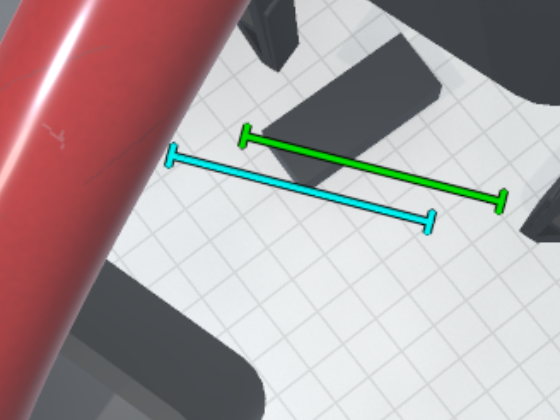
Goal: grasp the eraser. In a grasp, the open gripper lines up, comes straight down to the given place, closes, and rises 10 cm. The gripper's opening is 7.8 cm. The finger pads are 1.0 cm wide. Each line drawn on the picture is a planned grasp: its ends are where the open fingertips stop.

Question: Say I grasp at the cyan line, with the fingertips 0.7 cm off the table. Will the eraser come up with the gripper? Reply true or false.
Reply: false
